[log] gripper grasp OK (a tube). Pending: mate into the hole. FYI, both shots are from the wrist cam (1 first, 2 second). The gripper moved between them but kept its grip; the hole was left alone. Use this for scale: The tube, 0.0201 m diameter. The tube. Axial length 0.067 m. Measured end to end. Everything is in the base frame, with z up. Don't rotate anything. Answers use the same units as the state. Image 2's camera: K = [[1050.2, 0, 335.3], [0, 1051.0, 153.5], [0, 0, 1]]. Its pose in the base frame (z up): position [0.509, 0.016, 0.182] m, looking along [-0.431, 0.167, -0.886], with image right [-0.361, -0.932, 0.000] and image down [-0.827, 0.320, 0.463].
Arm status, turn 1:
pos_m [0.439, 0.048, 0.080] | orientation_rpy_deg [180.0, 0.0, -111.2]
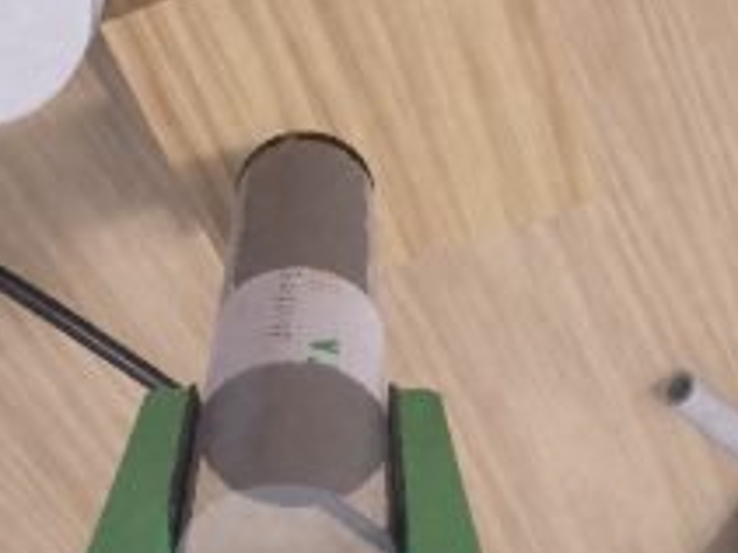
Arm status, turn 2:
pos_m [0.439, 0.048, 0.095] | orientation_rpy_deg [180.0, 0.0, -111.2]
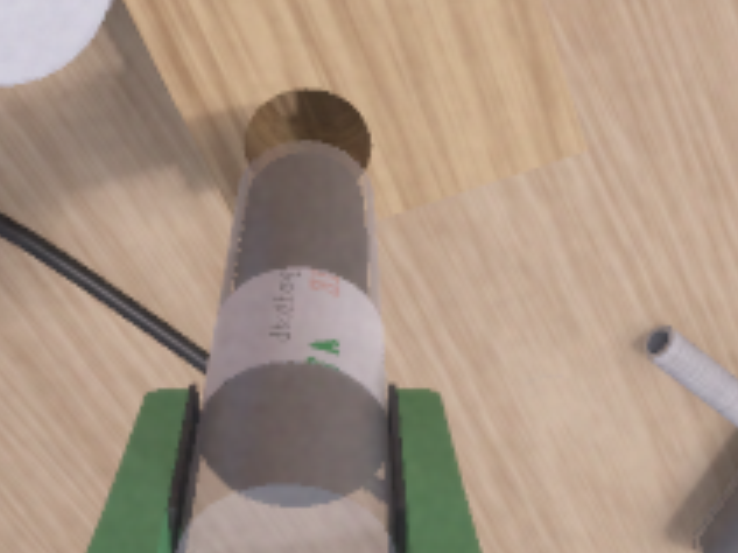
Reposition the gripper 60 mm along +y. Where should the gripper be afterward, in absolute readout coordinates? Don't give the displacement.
[0.439, 0.108, 0.095]
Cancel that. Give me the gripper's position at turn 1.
[0.439, 0.048, 0.080]
